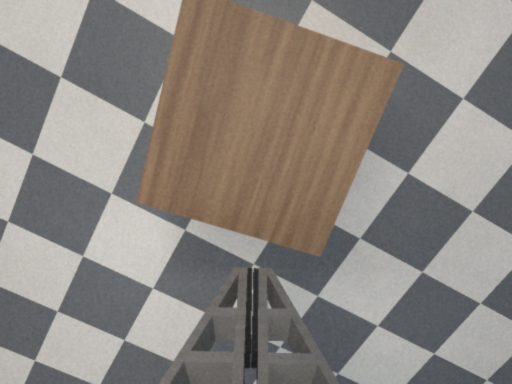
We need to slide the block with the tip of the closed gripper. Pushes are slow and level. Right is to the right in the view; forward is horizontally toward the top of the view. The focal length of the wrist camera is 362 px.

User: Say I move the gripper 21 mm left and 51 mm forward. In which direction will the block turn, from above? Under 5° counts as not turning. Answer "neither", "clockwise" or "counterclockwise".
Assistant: clockwise
